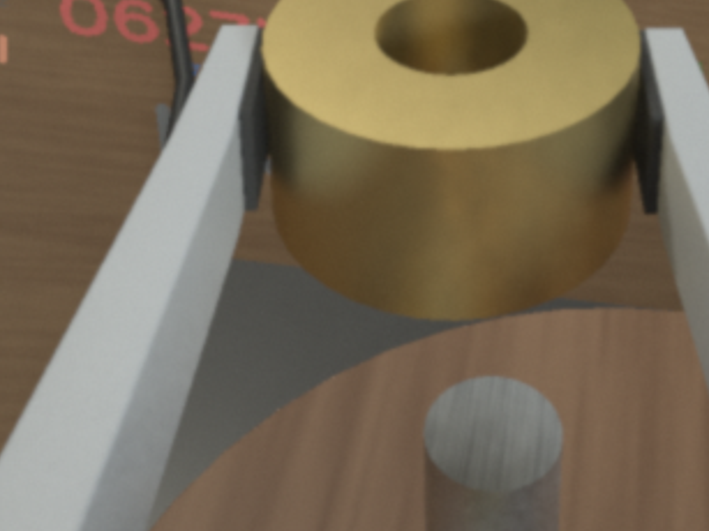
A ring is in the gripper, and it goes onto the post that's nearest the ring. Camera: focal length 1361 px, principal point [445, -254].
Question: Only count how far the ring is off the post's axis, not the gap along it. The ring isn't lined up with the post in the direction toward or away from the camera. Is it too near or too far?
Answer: Too far

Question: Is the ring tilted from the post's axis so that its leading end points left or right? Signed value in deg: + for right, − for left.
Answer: 0

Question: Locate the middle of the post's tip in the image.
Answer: [493, 431]

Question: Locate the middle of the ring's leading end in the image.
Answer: [451, 188]

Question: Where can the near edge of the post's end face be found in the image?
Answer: [493, 491]

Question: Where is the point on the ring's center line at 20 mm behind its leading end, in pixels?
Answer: [451, 45]

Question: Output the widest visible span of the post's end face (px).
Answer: 138 px

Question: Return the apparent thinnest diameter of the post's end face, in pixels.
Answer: 114 px

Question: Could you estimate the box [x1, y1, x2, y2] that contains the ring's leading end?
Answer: [273, 84, 630, 322]

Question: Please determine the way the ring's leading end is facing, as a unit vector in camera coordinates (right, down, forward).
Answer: [0.00, 0.94, 0.35]

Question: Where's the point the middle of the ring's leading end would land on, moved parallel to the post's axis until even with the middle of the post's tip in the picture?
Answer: [451, 376]
